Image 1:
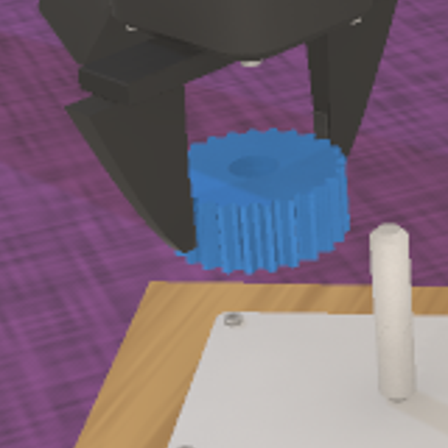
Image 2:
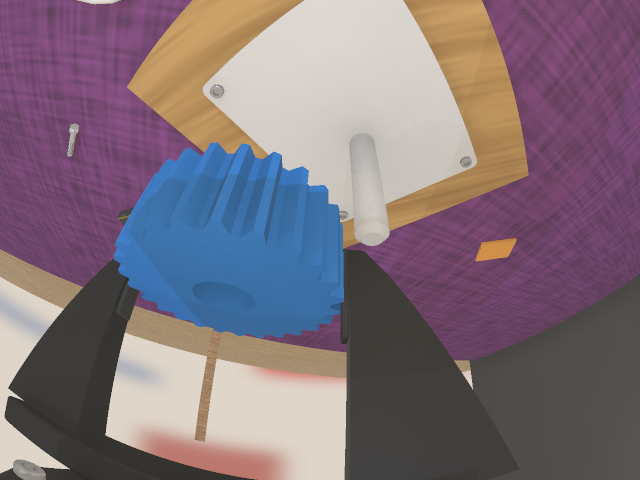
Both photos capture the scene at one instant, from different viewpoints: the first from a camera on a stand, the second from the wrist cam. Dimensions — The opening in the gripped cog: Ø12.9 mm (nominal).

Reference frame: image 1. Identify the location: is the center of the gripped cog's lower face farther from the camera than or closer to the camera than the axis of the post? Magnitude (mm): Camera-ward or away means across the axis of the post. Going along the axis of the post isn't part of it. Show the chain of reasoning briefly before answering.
Image 1: leading end at (259, 229), post at (388, 229)
Image 2: leading end at (240, 228), post at (372, 239)
Let g be the gap along the axis, d the offset away from image 1's camera, and s the offset to the right in image 1
s ≈ -33.5 mm
In image 1 it looks 1.5 mm out along the axis: 0.88 g + 0.47 d + 0.02 s = 1.5
In image 2 it looks -29.3 mm across the axis (right is positive): 0.82 d + 0.57 s = -29.3
Solving: g = 9.1 mm, d = -12.4 mm
Final answer: 12.4 mm closer

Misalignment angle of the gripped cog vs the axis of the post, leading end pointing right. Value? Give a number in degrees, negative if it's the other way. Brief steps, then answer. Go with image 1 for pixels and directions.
Leading end at (259, 229)
10 mm back along its center line: (256, 194)
If it were straight, that would be at (256, 194)
The difference has a component of 0.3 px left
At about 3.94 px/mm, that's 0.3 / 3.94 = 0.1 mm
Its tail end leans asin(0.1 / 10) = 1° that way, so its leading end points right
Final answer: +1
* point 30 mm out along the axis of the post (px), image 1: (382, 125)
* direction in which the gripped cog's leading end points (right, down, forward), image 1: [0.07, 0.96, 0.27]
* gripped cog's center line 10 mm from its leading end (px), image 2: (231, 264)
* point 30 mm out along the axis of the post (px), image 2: (379, 343)
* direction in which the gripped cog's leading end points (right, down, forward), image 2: [0.04, -0.78, 0.62]
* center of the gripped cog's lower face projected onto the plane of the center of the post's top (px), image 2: (248, 200)
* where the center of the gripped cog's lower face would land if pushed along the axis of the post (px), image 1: (261, 261)

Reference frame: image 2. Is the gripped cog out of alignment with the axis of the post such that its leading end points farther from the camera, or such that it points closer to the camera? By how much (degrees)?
1° farther

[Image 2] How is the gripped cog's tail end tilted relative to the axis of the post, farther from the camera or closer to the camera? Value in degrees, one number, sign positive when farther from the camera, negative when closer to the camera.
-1
